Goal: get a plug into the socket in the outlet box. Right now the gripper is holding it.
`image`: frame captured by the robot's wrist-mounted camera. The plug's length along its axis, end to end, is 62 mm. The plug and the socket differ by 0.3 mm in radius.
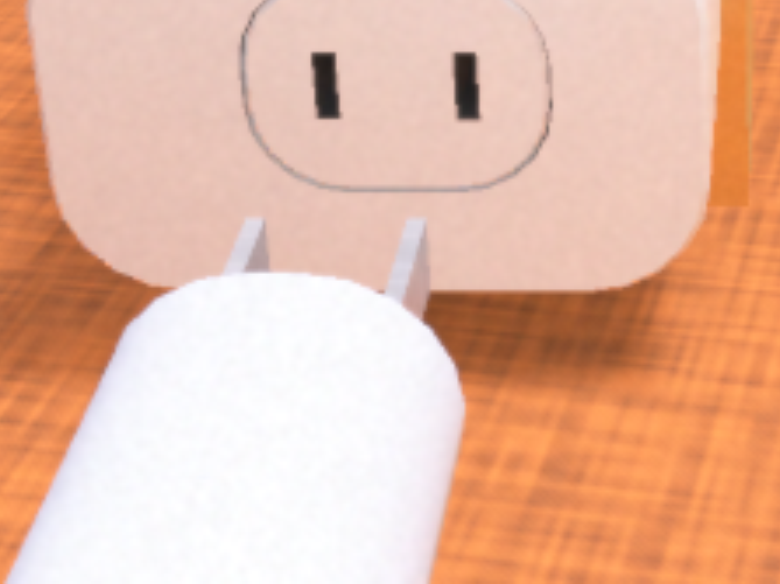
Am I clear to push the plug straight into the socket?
Yes. It's lined up and straight, so guide it straight in.
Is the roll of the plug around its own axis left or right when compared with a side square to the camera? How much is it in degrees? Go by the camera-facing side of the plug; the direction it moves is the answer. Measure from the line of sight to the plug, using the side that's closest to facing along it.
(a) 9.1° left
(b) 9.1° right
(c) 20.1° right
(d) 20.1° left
d
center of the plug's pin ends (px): [339, 250]
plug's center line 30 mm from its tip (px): [250, 511]
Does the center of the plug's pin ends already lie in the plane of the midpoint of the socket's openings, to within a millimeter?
no
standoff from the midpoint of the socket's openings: 25 mm
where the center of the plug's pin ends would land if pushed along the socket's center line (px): [395, 86]
